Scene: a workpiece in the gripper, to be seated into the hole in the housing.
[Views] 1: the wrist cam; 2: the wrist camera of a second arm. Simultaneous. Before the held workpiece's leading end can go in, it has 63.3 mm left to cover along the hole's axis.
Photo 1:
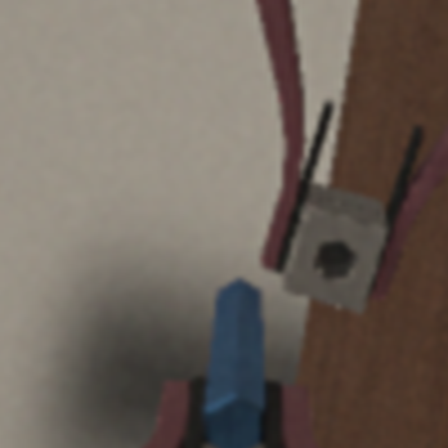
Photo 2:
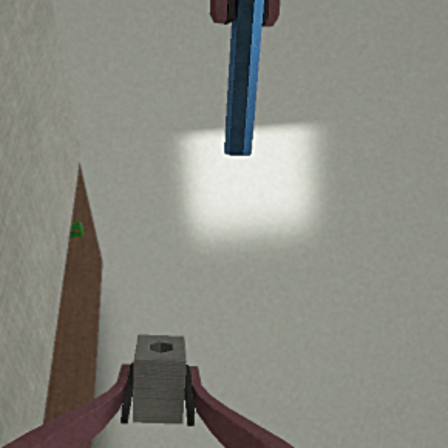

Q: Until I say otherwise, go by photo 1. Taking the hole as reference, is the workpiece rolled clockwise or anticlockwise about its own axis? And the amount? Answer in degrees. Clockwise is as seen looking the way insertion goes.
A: Unclear from this view: probably between 5 deg clockwise and 23 deg anticlockwise. I'd look again from closer, or from another side.

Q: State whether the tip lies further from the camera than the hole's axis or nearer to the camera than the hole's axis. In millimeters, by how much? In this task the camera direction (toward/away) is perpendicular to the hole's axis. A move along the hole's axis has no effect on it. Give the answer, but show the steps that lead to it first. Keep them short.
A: Photo 1: tip at x=239, y=302, hole at x=335, y=261
Photo 2: tip at x=237, y=155, hole at x=160, y=346
Let g be the gap along the axis, d the offset away from photo 1's camera, and s the offset to the right in photo 1
s ≈ -16.2 mm
In photo 1 it looks 4.6 mm out along the axis: 0.29 g + 0.95 d + 0.1 s = 4.6
In photo 2 it looks 53.1 mm out along the axis: 0.89 g + 0.43 d - 0.12 s = 53.1
Solving: g = 63.7 mm, d = -12.9 mm
Answer: nearer, 12.9 mm

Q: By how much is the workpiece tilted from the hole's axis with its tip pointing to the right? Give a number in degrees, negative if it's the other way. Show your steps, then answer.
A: Tip at x=239, y=302
30 mm back along its center line: x=236, y=372
If it were straight, that would be at x=229, y=378
The difference has a component of 7.0 px to the right
At about 7.93 px/mm, that's 7.0 / 7.93 = 0.9 mm
Its rear end leans asin(0.9 / 30) = 2° that way, so its tip points to the left
Answer: -2
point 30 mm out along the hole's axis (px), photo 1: x=340, y=310
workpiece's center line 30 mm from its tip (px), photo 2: x=245, y=35
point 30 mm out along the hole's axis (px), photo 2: x=164, y=259
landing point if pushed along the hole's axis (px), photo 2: x=220, y=359
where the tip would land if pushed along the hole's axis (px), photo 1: x=252, y=198
